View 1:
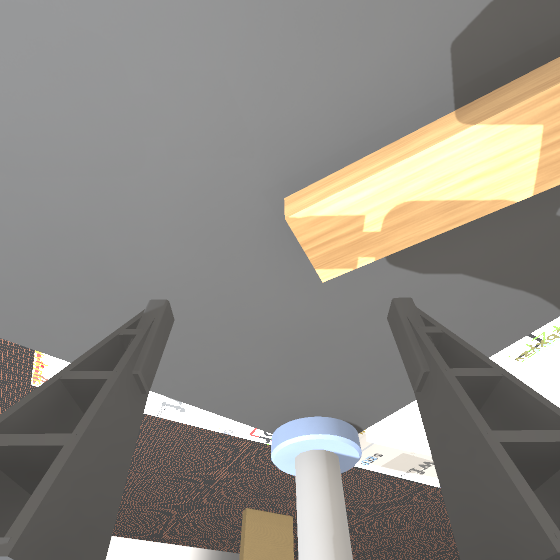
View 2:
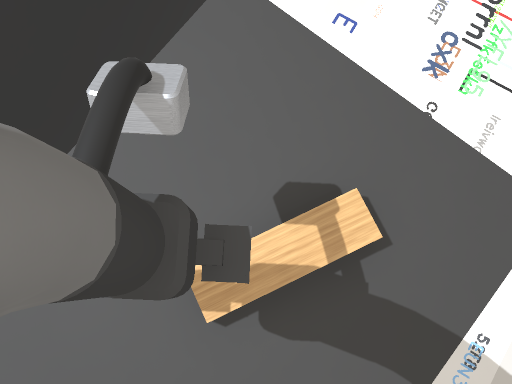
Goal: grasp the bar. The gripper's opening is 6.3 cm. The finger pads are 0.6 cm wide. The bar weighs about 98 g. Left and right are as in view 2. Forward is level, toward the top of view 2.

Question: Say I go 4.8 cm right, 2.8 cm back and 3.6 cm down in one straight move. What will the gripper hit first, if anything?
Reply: Nothing
